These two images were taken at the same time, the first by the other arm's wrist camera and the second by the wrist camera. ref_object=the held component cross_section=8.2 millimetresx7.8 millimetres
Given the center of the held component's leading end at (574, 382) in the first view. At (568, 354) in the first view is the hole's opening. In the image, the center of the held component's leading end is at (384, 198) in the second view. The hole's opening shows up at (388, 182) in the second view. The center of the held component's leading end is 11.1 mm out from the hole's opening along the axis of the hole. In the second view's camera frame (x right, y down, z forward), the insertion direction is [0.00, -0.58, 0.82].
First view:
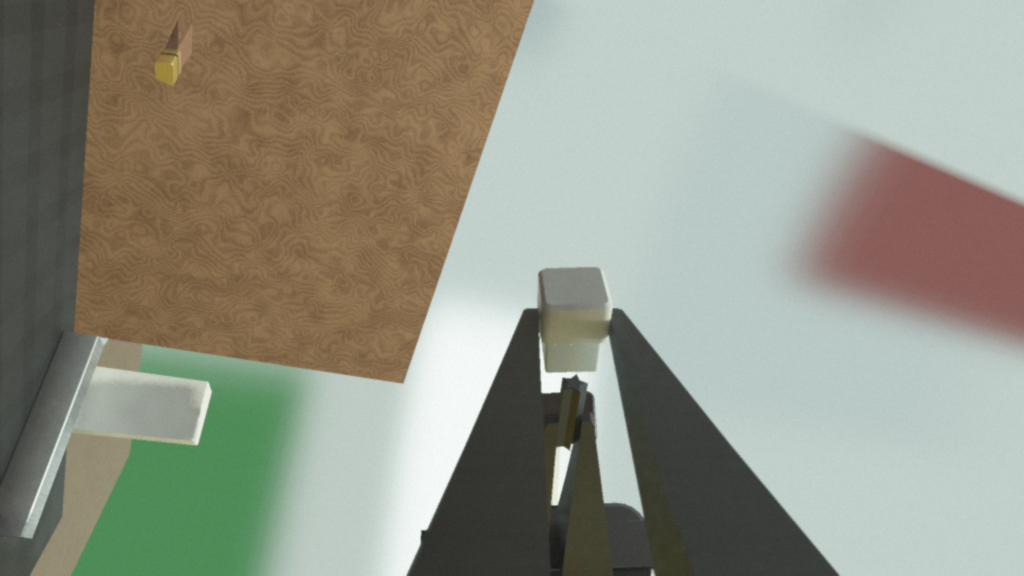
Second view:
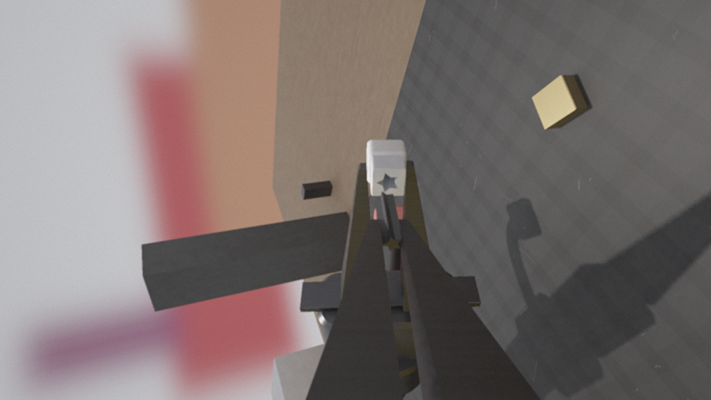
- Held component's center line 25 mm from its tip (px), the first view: (565, 433)
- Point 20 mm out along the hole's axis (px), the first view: (564, 400)
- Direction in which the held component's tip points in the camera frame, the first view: [0.04, -0.78, -0.63]
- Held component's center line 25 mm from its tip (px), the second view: (391, 236)
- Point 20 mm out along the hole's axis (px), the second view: (391, 209)
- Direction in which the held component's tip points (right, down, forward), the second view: [-0.04, -0.57, 0.82]
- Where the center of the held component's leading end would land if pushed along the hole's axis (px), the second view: (383, 184)
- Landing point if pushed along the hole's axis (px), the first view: (576, 356)
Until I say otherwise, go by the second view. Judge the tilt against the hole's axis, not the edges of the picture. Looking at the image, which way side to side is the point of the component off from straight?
Left
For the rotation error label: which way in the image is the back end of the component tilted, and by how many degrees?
Right, 3°
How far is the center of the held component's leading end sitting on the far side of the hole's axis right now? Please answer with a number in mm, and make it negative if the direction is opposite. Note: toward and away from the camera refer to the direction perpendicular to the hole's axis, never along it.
+0.5
